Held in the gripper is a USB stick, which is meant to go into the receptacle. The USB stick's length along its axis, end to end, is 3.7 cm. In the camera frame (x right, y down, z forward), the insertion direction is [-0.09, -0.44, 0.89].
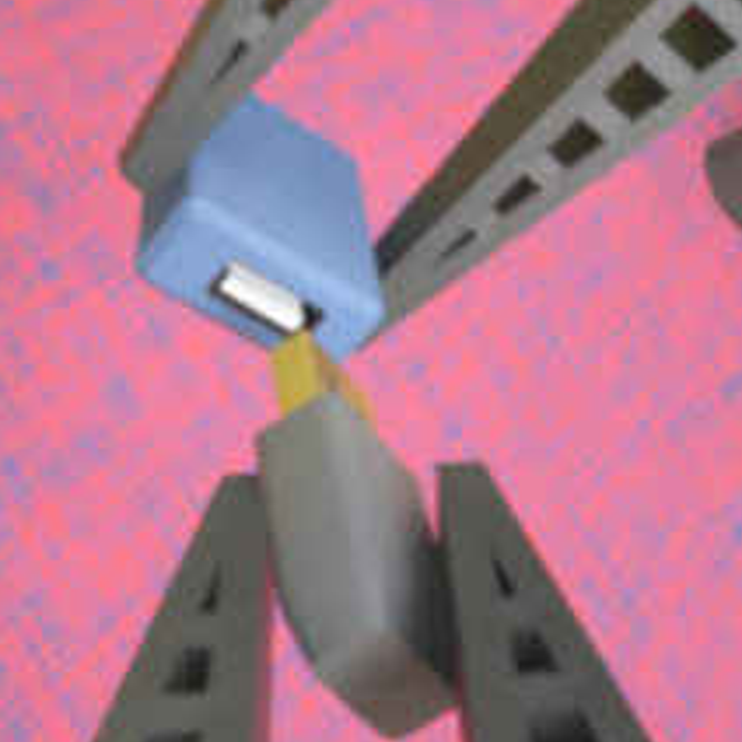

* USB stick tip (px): (319, 375)
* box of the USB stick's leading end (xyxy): [266, 326, 371, 422]
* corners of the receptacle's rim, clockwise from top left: (232, 259), (325, 313), (299, 344), (206, 290)
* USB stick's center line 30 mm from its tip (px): (371, 613)
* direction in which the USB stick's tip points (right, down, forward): [-0.17, -0.51, 0.84]
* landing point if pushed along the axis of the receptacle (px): (311, 288)
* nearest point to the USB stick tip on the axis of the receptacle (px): (270, 390)
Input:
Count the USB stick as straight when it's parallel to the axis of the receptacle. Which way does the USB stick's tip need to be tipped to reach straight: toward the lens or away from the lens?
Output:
Away from the lens, by 5°.
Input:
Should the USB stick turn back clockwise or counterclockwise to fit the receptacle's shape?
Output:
counterclockwise
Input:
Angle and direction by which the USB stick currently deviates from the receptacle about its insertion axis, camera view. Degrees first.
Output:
20° clockwise
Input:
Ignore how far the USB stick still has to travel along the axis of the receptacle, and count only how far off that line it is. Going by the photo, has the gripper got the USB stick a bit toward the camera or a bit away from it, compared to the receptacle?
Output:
A bit toward the camera, 1.4 mm.
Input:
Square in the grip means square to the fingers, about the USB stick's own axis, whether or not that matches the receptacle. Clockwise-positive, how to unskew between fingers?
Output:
+31°
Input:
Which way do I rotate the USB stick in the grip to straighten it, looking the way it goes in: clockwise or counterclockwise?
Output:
clockwise
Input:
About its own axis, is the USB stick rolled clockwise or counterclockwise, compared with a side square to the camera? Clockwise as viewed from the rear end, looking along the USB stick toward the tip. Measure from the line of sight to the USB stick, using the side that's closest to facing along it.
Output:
counterclockwise
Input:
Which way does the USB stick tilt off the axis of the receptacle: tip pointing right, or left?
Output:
left
